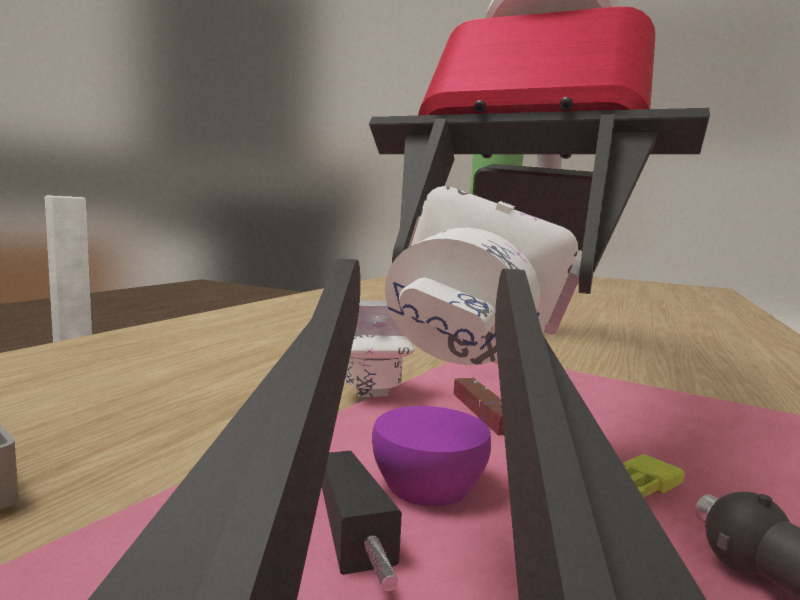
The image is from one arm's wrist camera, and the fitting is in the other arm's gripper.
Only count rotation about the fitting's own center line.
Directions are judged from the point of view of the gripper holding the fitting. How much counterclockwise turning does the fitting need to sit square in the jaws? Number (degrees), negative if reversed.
-17
